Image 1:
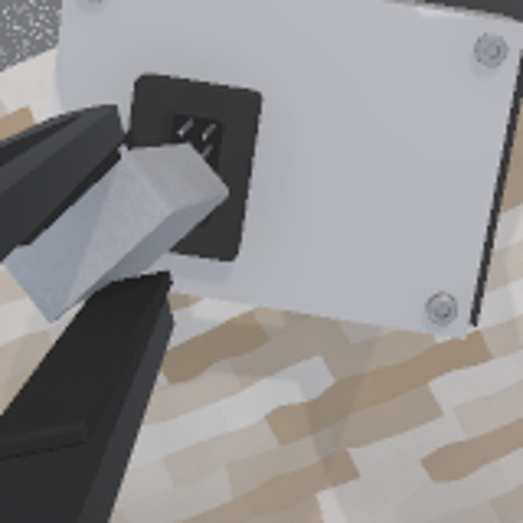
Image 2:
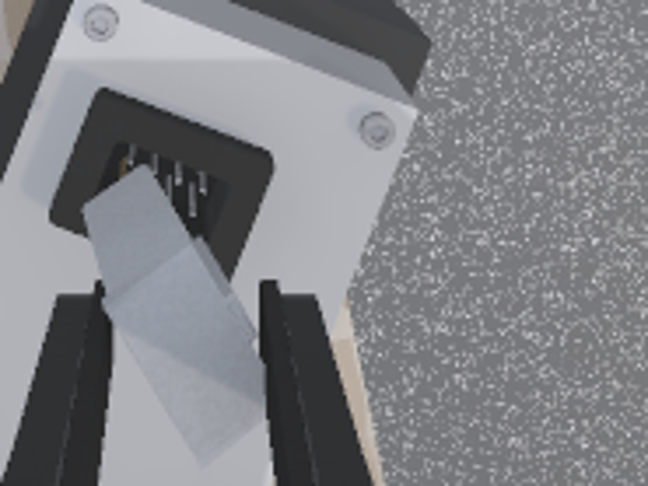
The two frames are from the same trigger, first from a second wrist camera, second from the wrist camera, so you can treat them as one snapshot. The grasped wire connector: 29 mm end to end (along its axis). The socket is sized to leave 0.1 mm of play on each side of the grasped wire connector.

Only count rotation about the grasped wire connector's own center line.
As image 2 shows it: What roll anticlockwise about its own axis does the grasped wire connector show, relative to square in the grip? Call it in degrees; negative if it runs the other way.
31
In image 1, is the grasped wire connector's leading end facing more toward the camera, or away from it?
Away
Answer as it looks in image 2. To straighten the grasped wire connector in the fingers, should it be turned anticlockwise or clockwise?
Clockwise
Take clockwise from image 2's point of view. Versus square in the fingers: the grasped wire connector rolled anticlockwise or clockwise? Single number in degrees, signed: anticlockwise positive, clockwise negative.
31
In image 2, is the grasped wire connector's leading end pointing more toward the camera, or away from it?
Away
